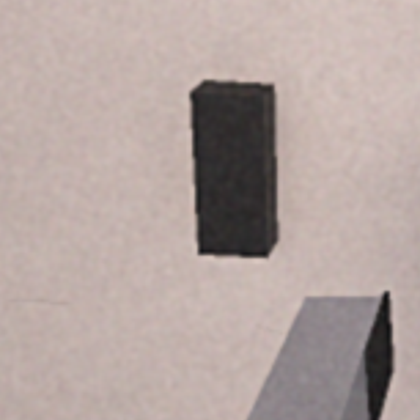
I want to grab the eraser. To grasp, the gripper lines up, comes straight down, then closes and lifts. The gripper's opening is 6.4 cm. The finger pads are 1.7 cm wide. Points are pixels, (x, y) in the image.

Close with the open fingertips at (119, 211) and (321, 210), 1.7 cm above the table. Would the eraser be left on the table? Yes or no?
Yes
